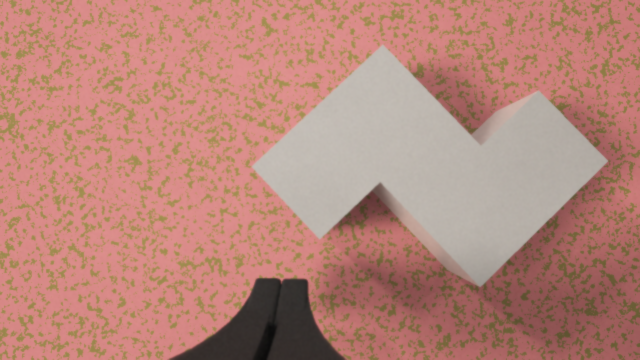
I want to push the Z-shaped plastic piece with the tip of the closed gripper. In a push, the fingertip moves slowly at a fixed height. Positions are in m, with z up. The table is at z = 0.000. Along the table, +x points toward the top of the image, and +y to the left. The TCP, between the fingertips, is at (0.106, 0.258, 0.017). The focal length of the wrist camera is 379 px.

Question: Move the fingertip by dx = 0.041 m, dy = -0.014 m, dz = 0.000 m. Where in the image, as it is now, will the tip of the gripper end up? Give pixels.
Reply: (327, 174)

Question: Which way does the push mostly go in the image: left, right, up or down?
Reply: up

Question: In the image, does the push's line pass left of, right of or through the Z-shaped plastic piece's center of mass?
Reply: Left of it

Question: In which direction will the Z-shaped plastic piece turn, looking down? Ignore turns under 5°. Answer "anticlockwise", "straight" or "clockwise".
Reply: clockwise
